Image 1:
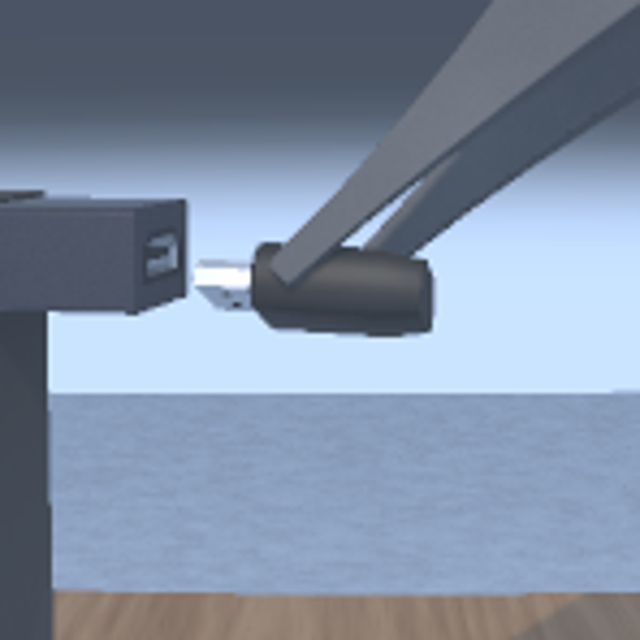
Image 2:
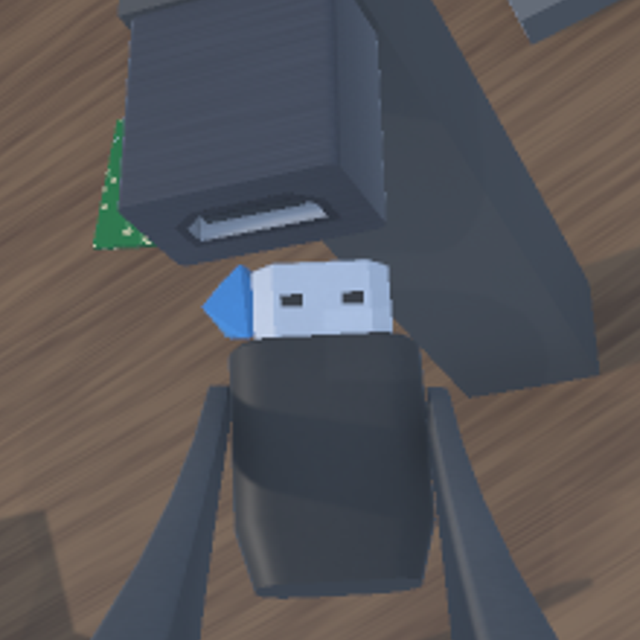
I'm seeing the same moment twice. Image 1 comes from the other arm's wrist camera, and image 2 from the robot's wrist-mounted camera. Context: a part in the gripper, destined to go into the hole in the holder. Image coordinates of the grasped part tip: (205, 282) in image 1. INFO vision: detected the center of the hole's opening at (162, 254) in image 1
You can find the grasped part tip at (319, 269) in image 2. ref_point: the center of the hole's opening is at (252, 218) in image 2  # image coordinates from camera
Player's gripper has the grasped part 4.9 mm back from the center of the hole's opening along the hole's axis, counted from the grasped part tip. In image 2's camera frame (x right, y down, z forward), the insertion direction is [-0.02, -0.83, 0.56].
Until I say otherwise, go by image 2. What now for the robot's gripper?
Swing the part's rear end 2° left, pivoting on its leading end. Roll it 22° counterclockwise, as seen from its rear end. Shift the part 7 mm left and 2 mm to the near side. Then push it straight in.
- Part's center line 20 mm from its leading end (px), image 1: (337, 291)
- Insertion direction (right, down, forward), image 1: [-0.94, -0.02, 0.33]
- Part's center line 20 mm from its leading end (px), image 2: (330, 455)
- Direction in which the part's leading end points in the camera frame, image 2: [-0.06, -0.84, 0.53]
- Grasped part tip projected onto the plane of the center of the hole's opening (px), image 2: (318, 227)
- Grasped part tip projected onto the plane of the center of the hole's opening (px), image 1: (174, 282)
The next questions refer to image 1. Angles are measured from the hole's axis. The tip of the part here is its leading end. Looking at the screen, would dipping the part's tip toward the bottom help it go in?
Yes
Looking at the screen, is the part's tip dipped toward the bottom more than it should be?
No
